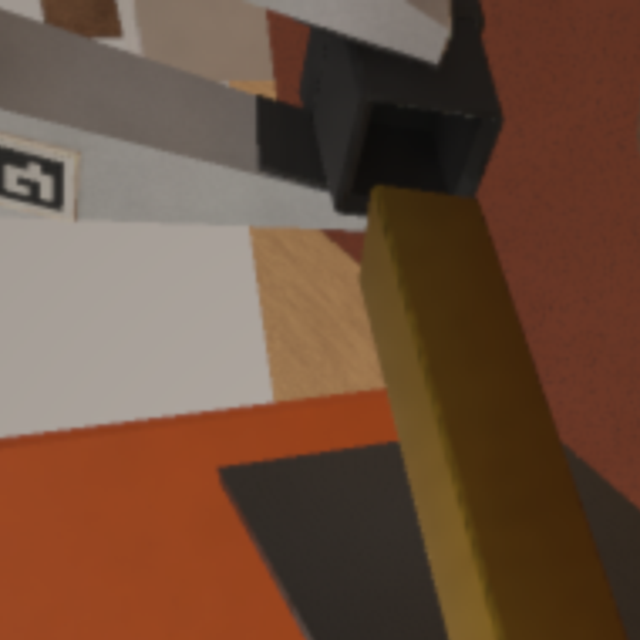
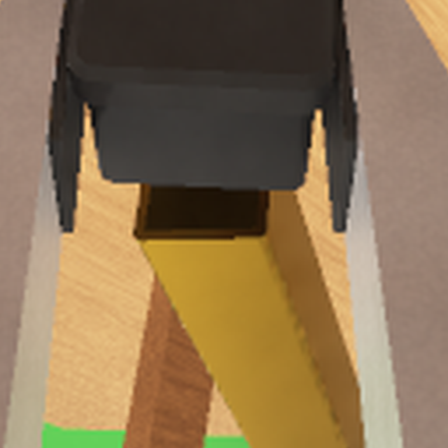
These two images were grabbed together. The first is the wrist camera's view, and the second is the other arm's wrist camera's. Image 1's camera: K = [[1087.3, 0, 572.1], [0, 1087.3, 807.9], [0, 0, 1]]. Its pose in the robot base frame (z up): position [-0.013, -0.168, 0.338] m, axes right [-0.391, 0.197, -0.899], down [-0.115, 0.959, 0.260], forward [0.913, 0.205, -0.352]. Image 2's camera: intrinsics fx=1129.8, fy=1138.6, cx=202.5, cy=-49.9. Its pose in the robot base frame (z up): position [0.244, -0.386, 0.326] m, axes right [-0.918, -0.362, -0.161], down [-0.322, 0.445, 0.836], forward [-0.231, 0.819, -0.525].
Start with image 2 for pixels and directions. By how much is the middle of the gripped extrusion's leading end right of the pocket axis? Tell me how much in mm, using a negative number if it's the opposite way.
0
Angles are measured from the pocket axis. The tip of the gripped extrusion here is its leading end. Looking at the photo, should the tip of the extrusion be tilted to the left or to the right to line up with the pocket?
To the right.
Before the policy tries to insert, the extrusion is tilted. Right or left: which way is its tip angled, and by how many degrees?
Left, 13 degrees
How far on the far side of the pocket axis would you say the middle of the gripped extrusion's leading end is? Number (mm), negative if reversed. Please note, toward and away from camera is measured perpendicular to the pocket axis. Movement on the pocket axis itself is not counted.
-4
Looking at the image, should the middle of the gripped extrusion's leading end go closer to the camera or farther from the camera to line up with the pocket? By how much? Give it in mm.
Farther, 4 mm
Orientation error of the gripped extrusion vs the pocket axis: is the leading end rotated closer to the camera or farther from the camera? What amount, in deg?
Farther, 5°
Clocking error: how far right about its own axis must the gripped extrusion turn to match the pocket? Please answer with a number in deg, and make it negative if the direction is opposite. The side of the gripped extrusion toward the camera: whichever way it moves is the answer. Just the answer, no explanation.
+2
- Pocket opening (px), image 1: [416, 165]
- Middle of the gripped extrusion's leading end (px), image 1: [418, 243]
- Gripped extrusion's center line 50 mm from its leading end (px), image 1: [476, 439]
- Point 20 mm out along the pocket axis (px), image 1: [439, 254]
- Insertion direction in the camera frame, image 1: [-0.24, -0.95, 0.20]
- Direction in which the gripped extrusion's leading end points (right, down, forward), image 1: [-0.25, -0.87, 0.43]
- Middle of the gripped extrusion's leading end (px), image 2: [205, 178]
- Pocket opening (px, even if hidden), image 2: [207, 95]
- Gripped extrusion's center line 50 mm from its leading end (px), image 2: [268, 325]
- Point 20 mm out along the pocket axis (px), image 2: [208, 163]
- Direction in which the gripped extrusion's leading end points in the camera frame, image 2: [-0.23, -0.67, -0.71]
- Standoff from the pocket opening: 18 mm
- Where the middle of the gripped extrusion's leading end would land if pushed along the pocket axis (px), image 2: [204, 118]
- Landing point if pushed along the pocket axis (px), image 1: [398, 164]
